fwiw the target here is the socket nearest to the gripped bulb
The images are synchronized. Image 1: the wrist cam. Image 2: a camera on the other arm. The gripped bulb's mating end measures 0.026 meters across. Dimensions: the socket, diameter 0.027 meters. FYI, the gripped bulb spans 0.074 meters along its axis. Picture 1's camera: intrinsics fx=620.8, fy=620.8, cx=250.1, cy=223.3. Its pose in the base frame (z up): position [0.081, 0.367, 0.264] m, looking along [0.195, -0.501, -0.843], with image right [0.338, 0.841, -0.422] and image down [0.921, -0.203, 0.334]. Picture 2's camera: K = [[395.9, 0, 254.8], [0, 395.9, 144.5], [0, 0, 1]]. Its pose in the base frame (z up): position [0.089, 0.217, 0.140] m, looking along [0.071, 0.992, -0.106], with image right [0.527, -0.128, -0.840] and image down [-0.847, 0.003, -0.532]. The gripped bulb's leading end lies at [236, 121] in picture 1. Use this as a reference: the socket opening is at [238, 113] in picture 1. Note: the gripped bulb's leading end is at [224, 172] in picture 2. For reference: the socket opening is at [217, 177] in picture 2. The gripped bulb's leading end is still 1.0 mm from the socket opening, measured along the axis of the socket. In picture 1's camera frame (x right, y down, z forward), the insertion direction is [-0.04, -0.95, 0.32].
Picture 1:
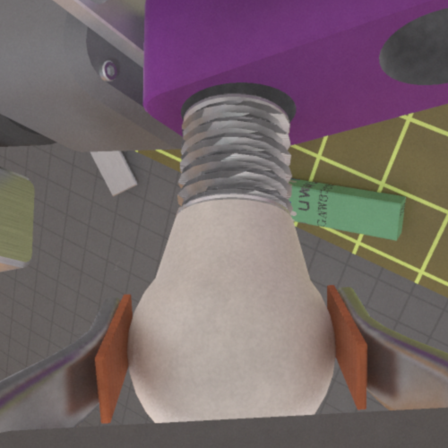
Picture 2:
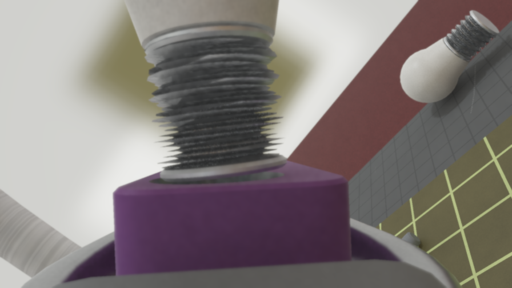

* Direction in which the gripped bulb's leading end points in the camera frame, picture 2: [0.11, 0.99, 0.02]
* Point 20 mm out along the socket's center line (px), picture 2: [213, 78]
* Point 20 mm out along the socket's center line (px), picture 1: [241, 192]

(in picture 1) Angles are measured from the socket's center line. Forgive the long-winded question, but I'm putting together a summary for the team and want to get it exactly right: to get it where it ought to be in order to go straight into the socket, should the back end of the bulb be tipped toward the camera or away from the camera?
Away

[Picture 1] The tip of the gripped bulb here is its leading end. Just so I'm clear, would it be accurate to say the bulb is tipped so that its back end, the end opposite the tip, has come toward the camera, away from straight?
Yes

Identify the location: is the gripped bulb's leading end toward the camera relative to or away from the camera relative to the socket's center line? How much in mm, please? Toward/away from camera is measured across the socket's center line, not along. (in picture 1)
Away, 2.0 mm
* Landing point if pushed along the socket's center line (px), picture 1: [236, 117]
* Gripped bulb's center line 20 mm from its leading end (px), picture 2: [213, 71]
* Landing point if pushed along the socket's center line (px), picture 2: [225, 177]
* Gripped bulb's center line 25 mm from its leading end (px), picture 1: [234, 219]

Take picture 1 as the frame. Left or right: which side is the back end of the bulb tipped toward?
Left

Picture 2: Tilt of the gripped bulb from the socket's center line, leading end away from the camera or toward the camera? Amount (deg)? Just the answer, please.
Away, 0.7°

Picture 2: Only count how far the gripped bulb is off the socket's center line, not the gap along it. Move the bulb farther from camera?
Yes

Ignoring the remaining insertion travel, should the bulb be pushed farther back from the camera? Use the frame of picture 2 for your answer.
Yes.
